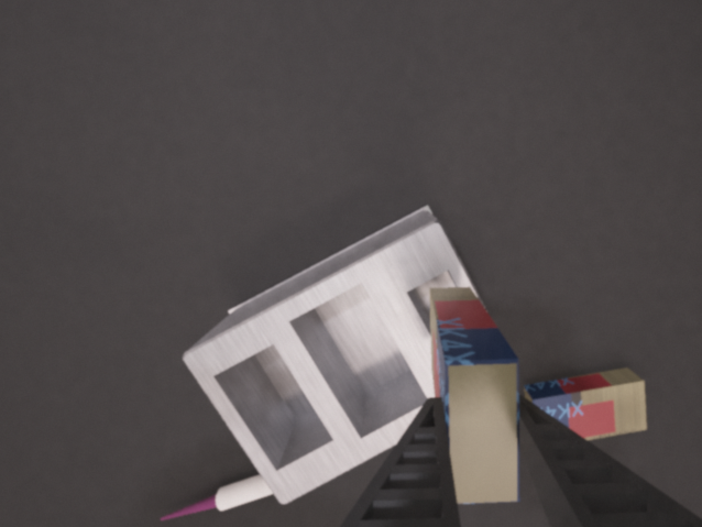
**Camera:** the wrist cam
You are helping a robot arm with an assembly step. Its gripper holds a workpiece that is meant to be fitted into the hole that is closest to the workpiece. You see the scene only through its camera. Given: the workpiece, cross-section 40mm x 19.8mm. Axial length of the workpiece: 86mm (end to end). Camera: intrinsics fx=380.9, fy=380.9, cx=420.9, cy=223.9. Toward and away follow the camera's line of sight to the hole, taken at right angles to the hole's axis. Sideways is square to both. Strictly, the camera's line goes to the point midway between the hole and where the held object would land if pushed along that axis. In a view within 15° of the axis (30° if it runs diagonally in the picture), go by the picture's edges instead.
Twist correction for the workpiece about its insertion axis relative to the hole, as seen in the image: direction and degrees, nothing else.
counterclockwise 27°
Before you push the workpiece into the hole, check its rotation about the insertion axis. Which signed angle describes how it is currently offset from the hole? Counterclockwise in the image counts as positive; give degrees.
-27°
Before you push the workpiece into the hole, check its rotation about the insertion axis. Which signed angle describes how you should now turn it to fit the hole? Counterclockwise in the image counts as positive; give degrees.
+27°
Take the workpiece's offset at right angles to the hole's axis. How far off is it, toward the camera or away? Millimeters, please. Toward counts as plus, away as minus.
+1.5 mm
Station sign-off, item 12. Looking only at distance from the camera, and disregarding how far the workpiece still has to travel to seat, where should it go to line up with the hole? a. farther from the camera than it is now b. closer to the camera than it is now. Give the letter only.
a
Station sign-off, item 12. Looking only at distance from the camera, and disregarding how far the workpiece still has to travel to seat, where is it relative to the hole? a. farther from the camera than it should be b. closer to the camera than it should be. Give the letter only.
b
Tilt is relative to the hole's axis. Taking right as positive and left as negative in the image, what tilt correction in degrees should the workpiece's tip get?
-2°
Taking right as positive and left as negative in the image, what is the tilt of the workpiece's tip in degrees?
2°
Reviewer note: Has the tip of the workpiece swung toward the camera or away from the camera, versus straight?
The tip has swung 5° away from the camera.
